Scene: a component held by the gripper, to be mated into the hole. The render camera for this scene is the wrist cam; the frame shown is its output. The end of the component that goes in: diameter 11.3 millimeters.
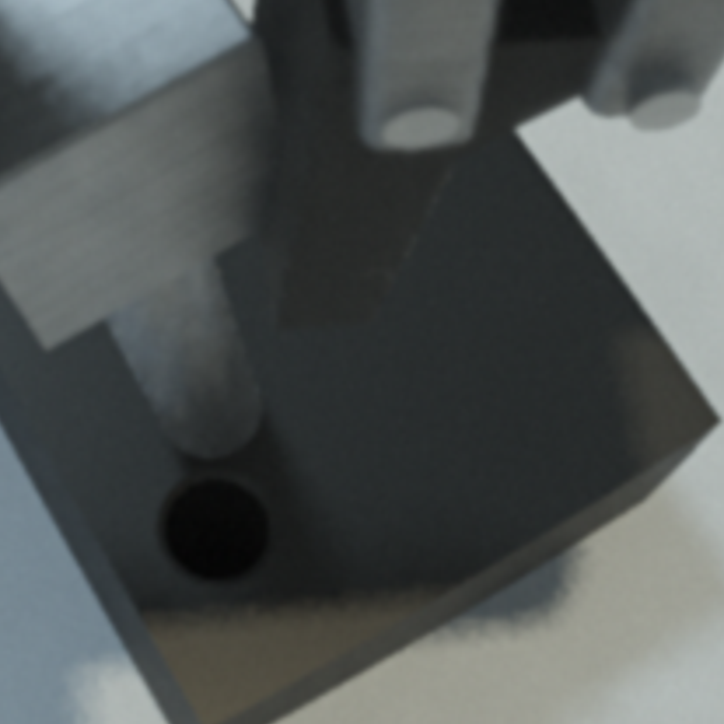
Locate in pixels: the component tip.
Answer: [211, 409]
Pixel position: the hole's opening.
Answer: [217, 527]
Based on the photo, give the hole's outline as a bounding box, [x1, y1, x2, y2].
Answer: [164, 477, 270, 578]
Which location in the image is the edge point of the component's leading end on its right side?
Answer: [261, 414]
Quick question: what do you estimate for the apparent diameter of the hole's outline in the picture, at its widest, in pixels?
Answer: 107 px
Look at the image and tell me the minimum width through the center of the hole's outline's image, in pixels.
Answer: 101 px
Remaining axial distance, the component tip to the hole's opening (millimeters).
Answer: 1.2 mm
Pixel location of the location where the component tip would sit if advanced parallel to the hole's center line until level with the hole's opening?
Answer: [210, 412]
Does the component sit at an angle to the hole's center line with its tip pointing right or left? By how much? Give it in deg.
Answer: Right, 10.1 deg
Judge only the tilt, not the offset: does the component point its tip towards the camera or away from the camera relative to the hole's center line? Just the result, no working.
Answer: Away
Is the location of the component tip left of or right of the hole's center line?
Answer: Left
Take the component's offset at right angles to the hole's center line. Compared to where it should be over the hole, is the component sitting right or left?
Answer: left
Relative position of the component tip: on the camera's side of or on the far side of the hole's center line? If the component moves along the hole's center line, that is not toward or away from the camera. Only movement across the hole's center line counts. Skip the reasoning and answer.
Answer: Far side
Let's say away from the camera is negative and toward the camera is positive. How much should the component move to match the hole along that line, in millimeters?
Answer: +13.1 mm
